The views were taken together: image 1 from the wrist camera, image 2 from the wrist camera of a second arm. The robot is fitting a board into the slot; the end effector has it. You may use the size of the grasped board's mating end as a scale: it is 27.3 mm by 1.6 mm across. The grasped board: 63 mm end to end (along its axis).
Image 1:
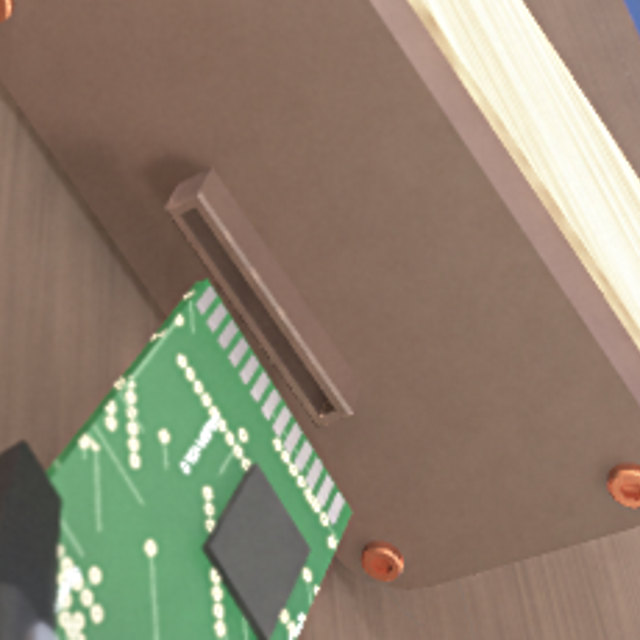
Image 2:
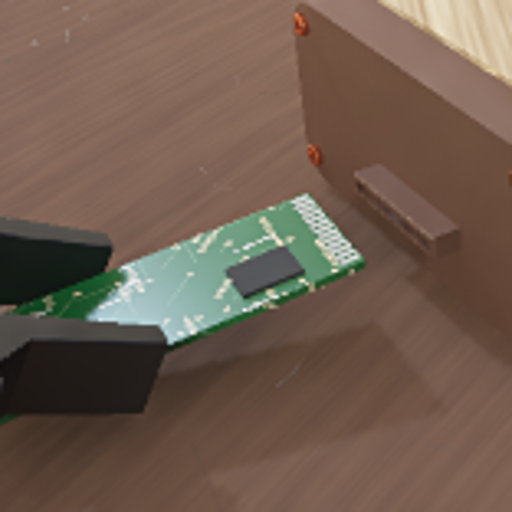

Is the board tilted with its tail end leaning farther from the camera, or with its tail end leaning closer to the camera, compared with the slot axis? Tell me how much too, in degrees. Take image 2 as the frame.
farther, 8 degrees

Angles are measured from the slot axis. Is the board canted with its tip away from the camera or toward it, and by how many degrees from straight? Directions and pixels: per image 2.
Tip toward the camera, 8°

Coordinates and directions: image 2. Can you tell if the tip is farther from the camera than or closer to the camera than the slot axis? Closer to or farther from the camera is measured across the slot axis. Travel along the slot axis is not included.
closer

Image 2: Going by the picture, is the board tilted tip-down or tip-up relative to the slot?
tip-up

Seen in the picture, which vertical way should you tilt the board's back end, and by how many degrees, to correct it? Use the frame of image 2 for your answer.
Up, 3°

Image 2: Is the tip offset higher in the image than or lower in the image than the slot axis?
higher
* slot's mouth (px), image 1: (258, 313)
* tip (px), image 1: (274, 396)
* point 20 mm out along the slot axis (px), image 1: (215, 430)
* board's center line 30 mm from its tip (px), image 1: (143, 615)
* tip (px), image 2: (336, 228)
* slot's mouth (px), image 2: (391, 214)
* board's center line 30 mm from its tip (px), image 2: (176, 294)
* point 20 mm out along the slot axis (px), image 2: (295, 249)
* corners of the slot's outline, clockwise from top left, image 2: (356, 180), (428, 241), (429, 251), (357, 190)
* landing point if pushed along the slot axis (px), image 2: (397, 206)
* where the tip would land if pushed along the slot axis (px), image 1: (296, 323)
